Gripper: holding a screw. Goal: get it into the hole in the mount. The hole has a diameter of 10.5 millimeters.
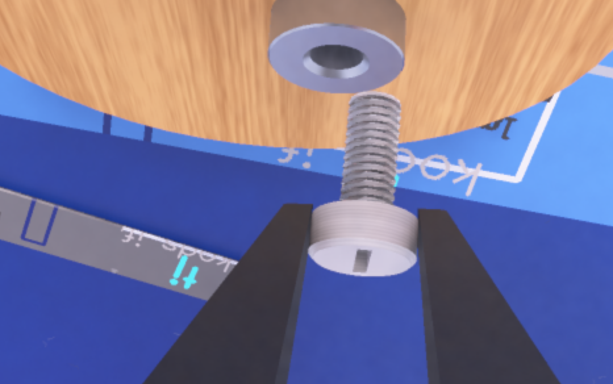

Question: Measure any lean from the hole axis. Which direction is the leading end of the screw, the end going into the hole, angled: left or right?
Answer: right
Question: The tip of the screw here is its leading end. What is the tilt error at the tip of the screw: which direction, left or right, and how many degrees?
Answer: Right, 2.4°
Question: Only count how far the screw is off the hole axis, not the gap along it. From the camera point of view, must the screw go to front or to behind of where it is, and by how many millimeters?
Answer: To behind, 4.6 mm
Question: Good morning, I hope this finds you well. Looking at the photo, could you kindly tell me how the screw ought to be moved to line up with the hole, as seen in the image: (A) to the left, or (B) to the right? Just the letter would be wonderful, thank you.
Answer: A
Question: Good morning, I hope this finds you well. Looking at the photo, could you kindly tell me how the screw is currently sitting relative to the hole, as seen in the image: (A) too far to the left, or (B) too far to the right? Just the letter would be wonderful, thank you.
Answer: B
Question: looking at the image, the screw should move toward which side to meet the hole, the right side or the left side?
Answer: the left side
